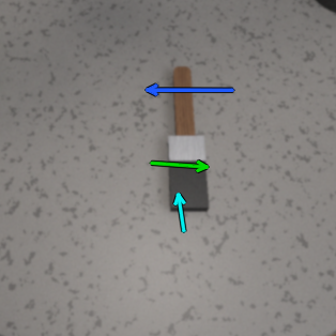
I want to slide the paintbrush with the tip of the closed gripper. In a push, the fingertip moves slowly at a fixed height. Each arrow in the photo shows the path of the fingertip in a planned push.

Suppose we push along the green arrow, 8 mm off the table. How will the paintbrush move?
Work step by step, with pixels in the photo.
The push goes from [151, 163] to [206, 166].
In the photo, it goes mostly right.
The center of mass is at [185, 142].
The push's line passes below the center of mass.
Pushing right, below the center of mass, turns it counterclockwise.
Answer: It slides, and turns counterclockwise by about 30° (seen from above).
